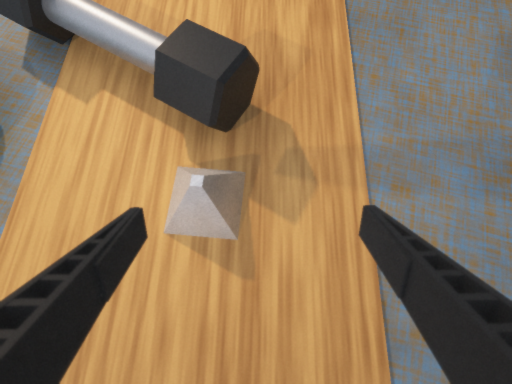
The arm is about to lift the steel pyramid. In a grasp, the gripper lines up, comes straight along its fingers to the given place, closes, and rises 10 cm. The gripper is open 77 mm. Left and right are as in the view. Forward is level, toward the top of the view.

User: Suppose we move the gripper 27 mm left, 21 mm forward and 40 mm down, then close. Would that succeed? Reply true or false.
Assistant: false
